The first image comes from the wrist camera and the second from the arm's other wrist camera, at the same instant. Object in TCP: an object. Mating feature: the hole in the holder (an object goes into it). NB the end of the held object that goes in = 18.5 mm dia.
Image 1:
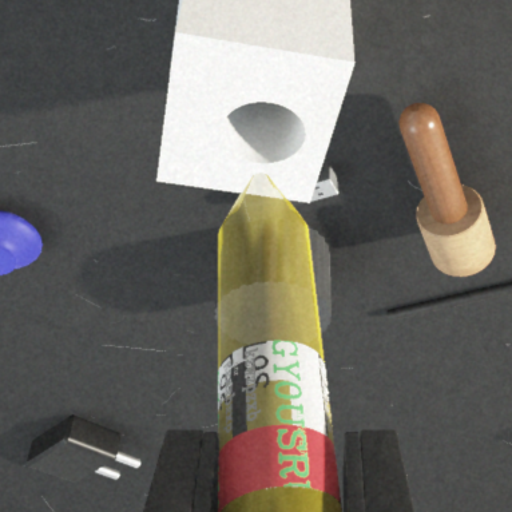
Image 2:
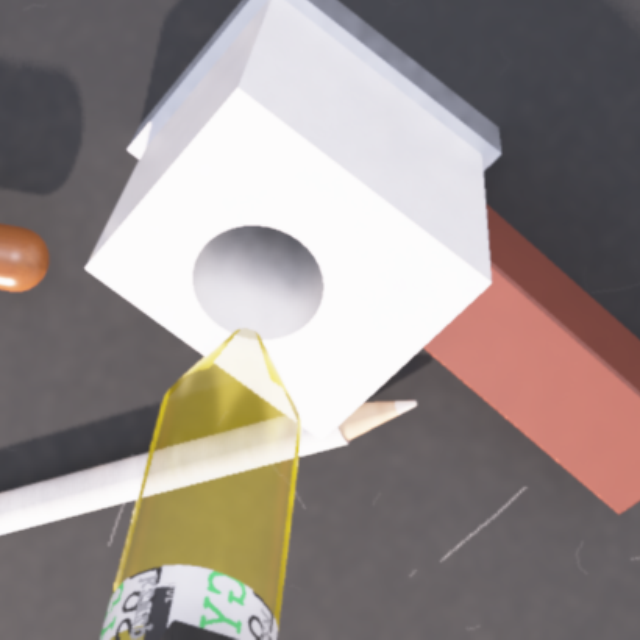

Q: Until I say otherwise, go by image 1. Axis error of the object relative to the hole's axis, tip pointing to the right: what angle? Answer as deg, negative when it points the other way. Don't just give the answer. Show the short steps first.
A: Tip at (260, 180)
50 mm back along its center line: (272, 380)
If it were straight, that would be at (247, 390)
The difference has a component of 23.7 px to the right
At about 5.76 px/mm, that's 23.7 / 5.76 = 4.1 mm
Its back end leans asin(4.1 / 50) = 5° that way, so its tip points to the left
Answer: -5

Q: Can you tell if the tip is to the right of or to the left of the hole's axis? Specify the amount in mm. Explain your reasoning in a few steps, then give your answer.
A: Tip at (260, 180), hole at (263, 133)
Gap along the axis ≈ 15.5 mm
Pushed straight in, it lands at (263, 132)
Its miss has a component of 0.1 px to the left
Scale that way ≈ 4.2 px/mm
Offset = 0.1 / 4.2 = 0.0 mm
Answer: 0.0 mm

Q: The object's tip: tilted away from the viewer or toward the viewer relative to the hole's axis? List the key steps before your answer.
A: If it were straight, the object would be seen about 47° from end-on
It's seen about 43° from end-on
Its back end leans 47 - 43 = 4° toward the viewer, so its tip points away from the viewer
Answer: Away
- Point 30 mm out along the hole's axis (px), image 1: (257, 232)
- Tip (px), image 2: (246, 340)
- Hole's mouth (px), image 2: (257, 283)
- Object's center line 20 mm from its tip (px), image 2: (227, 440)
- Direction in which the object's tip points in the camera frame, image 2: [0.15, -0.52, 0.84]
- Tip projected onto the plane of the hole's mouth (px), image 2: (259, 284)
